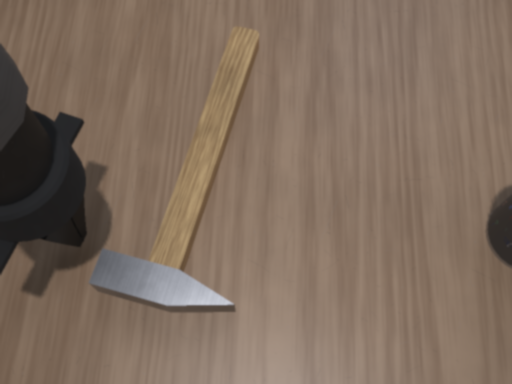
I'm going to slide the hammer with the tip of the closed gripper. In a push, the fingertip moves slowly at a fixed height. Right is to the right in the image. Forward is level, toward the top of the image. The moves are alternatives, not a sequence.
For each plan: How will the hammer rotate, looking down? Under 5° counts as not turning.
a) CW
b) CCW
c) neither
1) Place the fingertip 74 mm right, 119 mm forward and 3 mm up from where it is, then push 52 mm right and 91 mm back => a
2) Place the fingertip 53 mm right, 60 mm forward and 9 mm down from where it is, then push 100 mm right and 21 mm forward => a
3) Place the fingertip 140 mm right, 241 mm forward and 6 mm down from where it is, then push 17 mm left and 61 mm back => c
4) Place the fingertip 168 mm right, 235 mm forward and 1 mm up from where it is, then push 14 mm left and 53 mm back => c
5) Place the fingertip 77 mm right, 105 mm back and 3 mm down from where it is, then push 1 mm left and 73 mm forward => c
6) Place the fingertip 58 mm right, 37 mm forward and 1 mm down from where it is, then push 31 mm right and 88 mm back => a
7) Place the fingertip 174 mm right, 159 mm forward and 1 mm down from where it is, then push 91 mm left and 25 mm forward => b
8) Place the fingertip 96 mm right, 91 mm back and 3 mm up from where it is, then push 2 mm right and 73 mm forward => b
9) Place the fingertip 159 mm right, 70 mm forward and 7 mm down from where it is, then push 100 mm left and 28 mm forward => b
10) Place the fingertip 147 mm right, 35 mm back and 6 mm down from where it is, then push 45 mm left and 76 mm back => a
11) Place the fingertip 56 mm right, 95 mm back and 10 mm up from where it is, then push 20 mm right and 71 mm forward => c
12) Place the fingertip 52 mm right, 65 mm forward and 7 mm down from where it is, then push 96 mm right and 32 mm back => a
